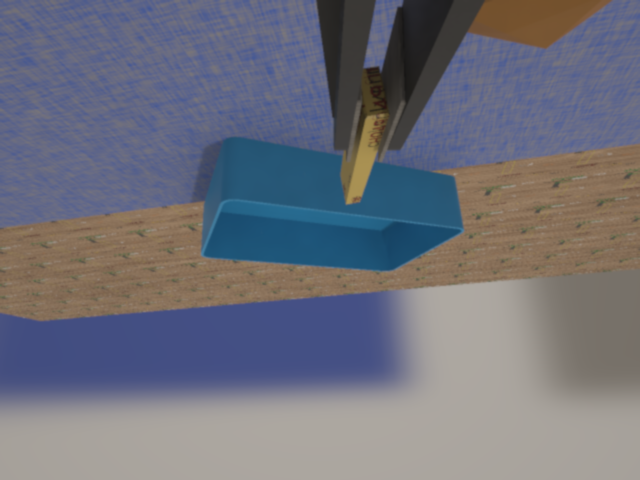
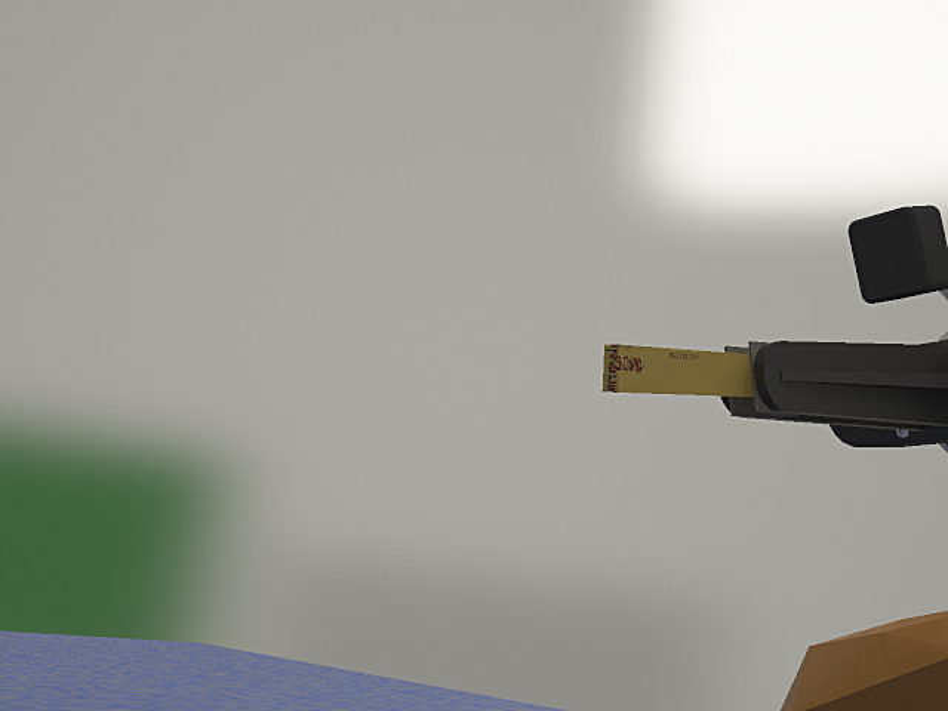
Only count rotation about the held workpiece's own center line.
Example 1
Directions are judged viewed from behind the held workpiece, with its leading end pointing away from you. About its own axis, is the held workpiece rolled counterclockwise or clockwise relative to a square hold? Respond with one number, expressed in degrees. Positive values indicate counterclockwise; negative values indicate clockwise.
+10

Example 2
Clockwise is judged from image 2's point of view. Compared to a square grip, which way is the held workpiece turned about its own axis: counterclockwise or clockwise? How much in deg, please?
clockwise, 10 degrees

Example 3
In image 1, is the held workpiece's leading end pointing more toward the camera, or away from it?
away
